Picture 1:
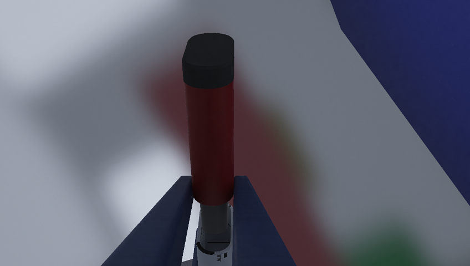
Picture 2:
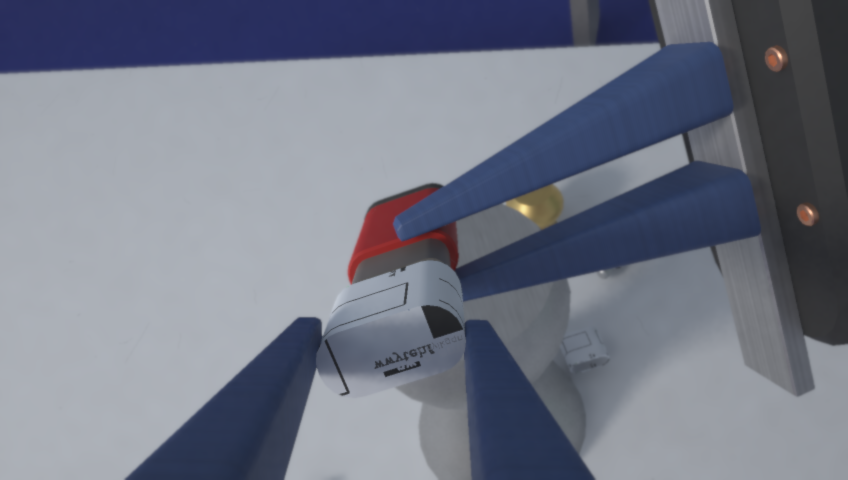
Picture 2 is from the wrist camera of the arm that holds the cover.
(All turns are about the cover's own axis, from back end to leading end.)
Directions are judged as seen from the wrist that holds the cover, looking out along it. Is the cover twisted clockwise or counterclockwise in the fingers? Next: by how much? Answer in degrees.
20° counterclockwise
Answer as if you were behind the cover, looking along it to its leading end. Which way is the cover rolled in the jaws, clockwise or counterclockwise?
counterclockwise
